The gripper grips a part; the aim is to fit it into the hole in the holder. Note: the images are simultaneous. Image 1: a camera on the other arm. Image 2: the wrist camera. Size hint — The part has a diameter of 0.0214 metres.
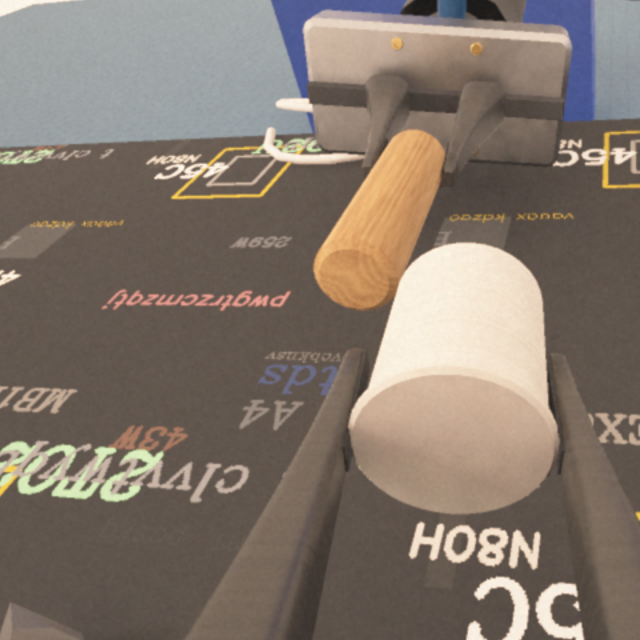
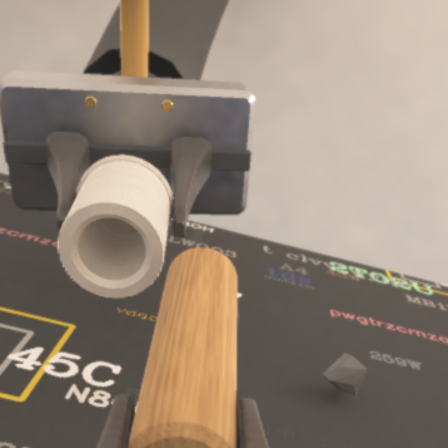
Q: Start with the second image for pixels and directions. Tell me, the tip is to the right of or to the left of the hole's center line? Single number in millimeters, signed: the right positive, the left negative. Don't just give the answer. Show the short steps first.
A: Tip at (202, 277), hole at (111, 252)
Gap along the axis ≈ 10.6 mm
Pushed straight in, it lands at (202, 261)
Its miss has a component of 91.7 px to the right
Scale that way ≈ 3.14 px/mm
Offset = 91.7 / 3.14 = 29.2 mm
So: 29.2
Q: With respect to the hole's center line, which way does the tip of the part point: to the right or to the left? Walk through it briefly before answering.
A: Tip at (202, 277)
50 mm back along its center line: (191, 373)
If it were straight, that would be at (203, 374)
The difference has a component of 11.9 px to the left
At about 4.2 px/mm, that's 11.9 / 4.2 = 2.8 mm
Its rear end leans asin(2.8 / 50) = 3° that way, so its tip points to the right
So: right
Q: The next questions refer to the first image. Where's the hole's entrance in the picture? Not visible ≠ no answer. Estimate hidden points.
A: (469, 306)
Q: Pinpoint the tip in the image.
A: (354, 279)
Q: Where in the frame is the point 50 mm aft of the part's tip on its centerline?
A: (398, 194)
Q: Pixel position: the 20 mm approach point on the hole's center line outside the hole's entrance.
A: (474, 262)
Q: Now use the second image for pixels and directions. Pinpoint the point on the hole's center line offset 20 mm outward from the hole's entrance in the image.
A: (102, 282)
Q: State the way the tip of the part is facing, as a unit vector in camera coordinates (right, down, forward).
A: [0.02, -0.57, 0.82]
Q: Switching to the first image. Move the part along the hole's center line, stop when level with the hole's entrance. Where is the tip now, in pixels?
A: (343, 304)
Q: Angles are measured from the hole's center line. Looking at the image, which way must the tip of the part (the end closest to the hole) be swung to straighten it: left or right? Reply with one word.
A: right
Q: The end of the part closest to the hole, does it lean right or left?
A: It leans left.
